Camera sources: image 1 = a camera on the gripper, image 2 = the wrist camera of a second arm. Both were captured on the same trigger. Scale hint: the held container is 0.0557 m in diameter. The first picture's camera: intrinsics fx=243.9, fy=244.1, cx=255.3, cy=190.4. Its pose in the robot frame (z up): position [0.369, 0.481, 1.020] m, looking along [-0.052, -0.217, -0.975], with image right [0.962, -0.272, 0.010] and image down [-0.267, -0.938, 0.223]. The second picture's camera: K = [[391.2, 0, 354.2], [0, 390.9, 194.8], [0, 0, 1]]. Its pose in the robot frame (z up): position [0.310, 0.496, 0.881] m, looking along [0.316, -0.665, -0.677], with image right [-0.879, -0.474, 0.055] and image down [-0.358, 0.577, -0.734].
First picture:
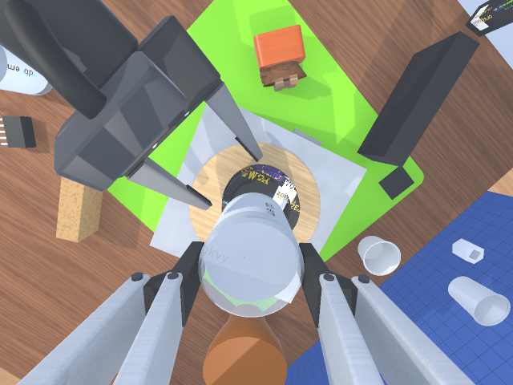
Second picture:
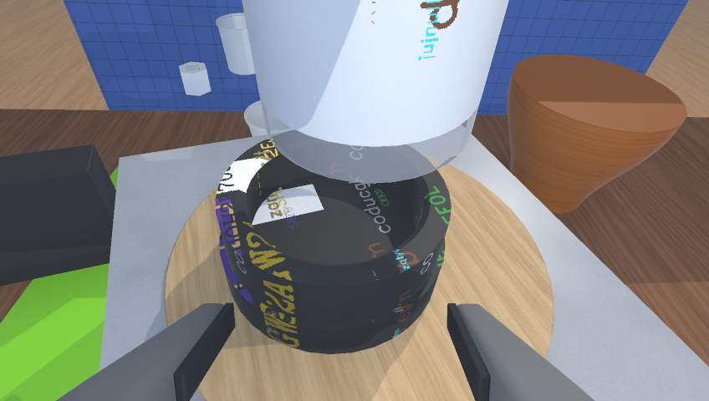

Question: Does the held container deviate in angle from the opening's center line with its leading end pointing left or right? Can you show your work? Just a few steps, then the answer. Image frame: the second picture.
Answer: Leading end at (367, 118)
20 mm back along its center line: (370, 48)
If it were straight, that would be at (374, 46)
The difference has a component of 3.3 px left
At about 4.15 px/mm, that's 3.3 / 4.15 = 0.8 mm
Its tail end leans asin(0.8 / 20) = 2° that way, so its leading end points right
Final answer: right
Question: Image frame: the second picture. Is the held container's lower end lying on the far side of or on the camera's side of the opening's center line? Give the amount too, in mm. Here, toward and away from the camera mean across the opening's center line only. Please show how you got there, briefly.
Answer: The second picture: leading end at (367, 118), opening at (335, 188)
The first picture: leading end at (253, 224), opening at (260, 209)
Let g be the gap along the axis, d the offset away from the second picture's camera, and s the offset to the right in the second picture
s ≈ 8.4 mm
In the second picture it looks 19.8 mm out along the axis: 0.75 g + 0.67 d - 0.03 s = 19.8
In the first picture it looks -7.9 mm across the axis (right is positive): 0.6 d - 0.8 s = -7.9
Solving: g = 28.5 mm, d = -2.0 mm
Final answer: camera's side, 2.0 mm
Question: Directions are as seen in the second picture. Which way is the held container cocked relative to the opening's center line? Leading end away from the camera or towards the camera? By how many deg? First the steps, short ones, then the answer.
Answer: If it were straight, the held container would be seen about 59° from end-on
It's seen about 55° from end-on
Its tail end leans 59 - 55 = 4° towards the camera, so its leading end points away from the camera
Final answer: away, 4°
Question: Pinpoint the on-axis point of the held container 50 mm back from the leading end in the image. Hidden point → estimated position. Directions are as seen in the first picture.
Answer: (252, 246)
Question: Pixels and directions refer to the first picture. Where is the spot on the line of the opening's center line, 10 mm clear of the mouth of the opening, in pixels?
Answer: (261, 212)
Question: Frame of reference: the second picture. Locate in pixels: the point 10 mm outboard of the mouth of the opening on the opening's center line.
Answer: (336, 165)
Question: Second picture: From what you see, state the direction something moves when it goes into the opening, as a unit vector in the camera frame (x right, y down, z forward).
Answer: [-0.06, 0.73, 0.68]
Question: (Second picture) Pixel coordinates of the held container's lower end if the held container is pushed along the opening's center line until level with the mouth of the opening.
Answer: (360, 194)
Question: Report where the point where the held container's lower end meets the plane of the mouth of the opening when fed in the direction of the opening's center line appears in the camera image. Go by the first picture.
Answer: (253, 213)
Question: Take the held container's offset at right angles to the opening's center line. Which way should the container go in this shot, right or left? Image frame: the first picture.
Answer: It should go right.
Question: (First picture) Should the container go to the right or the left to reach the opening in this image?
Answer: The right
